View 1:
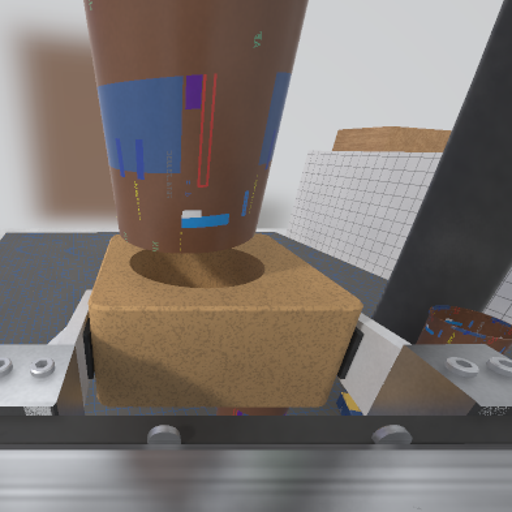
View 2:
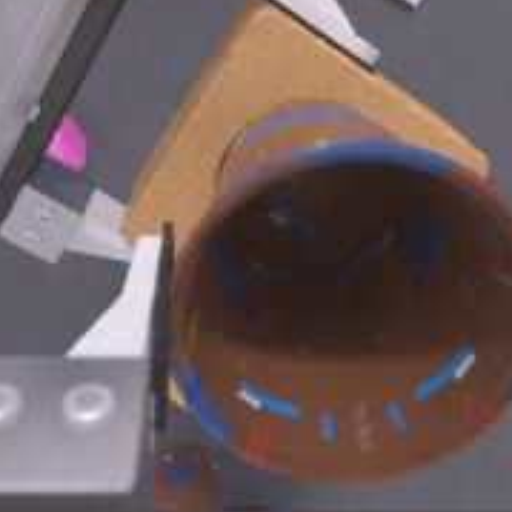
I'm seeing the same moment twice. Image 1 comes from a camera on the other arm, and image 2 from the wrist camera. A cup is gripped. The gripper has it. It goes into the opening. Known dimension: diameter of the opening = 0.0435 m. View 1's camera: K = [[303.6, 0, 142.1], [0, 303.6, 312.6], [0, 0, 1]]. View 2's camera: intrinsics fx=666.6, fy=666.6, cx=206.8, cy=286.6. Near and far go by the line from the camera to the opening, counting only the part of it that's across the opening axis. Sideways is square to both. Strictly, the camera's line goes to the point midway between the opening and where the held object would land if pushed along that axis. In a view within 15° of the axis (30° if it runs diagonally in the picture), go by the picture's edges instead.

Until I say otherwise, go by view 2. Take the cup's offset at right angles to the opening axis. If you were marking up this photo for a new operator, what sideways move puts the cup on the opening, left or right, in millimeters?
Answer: Left, 1.7 mm
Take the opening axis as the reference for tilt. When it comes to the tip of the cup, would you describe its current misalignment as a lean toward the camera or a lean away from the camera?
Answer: Away
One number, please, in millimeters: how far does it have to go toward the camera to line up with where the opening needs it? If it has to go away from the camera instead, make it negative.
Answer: -4.9 mm
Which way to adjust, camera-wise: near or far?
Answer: Far.
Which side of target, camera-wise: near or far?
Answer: Near.
